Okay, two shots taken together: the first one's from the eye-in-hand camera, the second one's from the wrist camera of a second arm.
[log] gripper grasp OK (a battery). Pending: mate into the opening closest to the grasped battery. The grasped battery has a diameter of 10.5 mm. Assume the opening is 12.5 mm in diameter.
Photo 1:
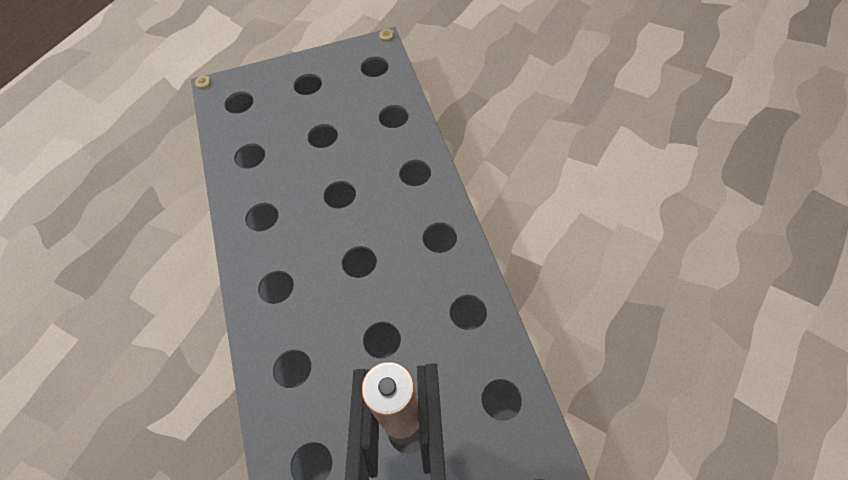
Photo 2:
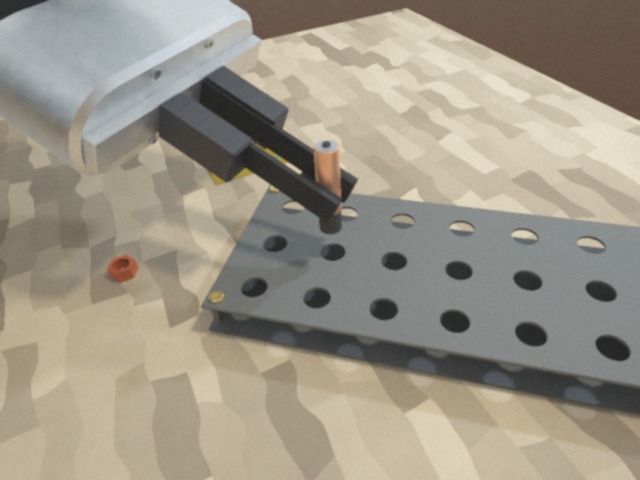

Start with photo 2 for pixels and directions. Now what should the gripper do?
It's lined up and straight, so push it straight in.
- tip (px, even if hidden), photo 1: [404, 424]
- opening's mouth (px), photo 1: [408, 431]
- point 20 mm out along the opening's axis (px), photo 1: [403, 419]
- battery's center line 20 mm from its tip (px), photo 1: [398, 410]
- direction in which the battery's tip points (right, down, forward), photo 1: [0.05, 0.47, 0.88]
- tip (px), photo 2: [330, 227]
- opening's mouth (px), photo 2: [332, 251]
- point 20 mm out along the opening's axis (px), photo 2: [331, 220]
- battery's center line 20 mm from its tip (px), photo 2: [328, 193]
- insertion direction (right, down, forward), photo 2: [0.05, 0.74, 0.67]
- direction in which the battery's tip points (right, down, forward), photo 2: [0.05, 0.74, 0.67]
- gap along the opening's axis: 16 mm
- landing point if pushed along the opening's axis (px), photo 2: [331, 251]
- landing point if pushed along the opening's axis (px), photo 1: [408, 433]
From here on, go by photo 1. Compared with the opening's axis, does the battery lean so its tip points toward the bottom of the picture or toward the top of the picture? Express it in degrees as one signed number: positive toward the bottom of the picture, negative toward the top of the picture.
0
